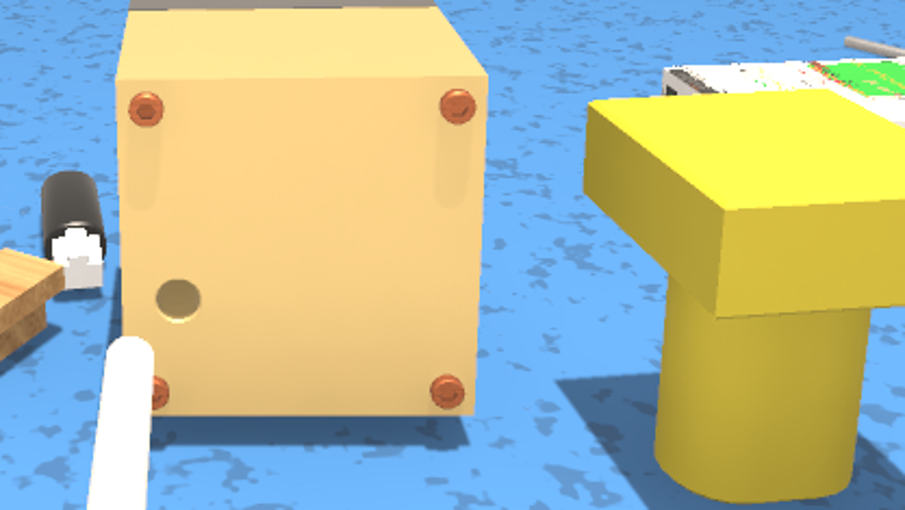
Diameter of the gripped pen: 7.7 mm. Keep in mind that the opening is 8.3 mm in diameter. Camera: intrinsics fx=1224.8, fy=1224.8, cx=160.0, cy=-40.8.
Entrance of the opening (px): [178, 300]
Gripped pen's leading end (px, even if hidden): [130, 354]
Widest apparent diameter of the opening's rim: 44 px
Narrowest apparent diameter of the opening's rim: 40 px
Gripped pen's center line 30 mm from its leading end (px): [119, 473]
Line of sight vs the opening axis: 28.5 deg
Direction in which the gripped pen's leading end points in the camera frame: [0.03, -0.22, 0.97]
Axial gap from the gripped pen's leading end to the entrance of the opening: 35.4 mm
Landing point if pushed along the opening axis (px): [139, 253]
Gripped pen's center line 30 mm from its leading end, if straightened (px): [119, 473]
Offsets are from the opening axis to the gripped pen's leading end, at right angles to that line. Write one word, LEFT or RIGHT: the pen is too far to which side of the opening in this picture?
LEFT
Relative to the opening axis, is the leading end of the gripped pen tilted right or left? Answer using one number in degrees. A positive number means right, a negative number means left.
0.0
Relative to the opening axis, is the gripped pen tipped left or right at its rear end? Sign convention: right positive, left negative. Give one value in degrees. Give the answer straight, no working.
0.0
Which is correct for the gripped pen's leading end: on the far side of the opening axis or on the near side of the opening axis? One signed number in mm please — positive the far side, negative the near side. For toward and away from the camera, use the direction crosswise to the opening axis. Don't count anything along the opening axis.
-9.3
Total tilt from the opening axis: 0.0 deg
